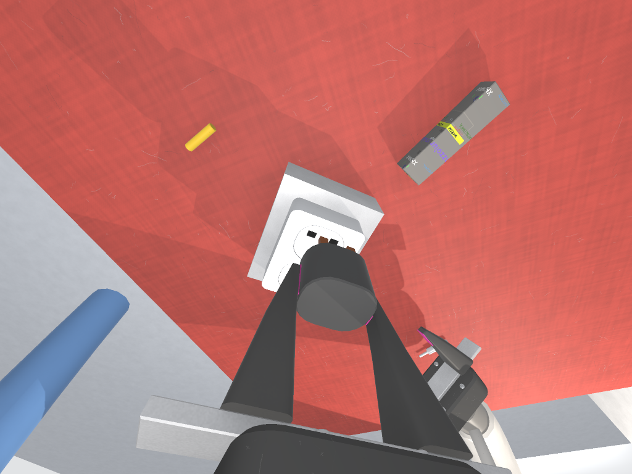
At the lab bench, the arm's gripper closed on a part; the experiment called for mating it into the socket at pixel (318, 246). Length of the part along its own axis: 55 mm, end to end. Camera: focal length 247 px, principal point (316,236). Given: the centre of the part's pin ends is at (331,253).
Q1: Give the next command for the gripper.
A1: Shift the part 10.1 mm to the left and 18.3 mm further from the camera. Then push it straight in.
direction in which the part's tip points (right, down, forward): [0.00, -0.49, 0.87]
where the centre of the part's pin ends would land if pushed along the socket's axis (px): (328,228)
